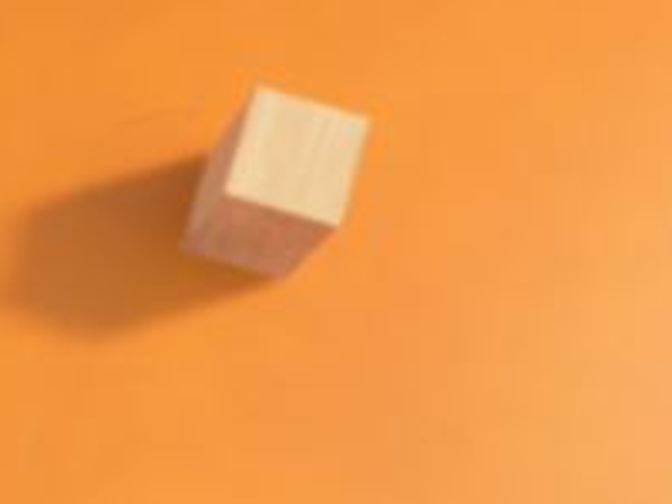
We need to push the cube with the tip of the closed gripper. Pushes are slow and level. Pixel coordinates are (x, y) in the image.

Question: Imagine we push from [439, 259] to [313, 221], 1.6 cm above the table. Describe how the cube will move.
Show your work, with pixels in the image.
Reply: In the image, it goes mostly left.
The center of mass is at [271, 186]. Projected to the push's height, it's at [285, 170].
The push's line passes below the center of mass.
Pushing left, below the center of mass, turns it clockwise.
Answer: It slides, and turns clockwise by about 25° (seen from above).
